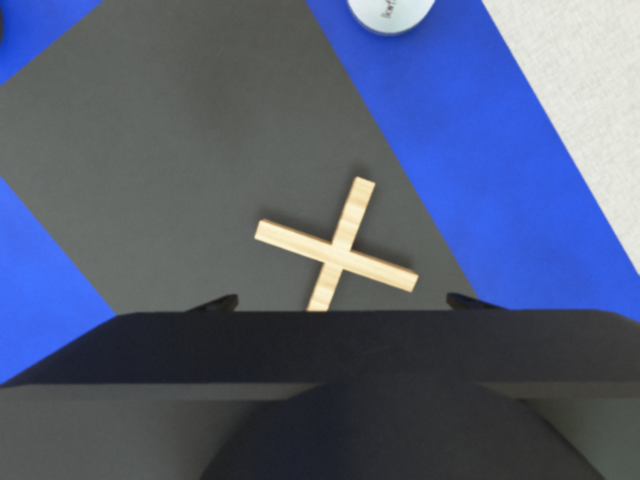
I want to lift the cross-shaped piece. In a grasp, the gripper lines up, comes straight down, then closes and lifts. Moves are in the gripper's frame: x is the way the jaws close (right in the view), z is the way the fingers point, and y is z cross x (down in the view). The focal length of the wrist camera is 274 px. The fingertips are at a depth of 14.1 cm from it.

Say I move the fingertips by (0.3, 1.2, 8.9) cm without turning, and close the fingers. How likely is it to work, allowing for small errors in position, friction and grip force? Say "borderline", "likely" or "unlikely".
borderline

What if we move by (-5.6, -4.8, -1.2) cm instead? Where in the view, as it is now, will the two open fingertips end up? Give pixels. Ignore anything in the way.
(96, 209) and (337, 206)

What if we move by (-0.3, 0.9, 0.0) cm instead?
(233, 316) and (438, 314)

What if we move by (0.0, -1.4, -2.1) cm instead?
(222, 288) and (471, 287)

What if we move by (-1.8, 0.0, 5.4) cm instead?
(235, 269) and (386, 268)
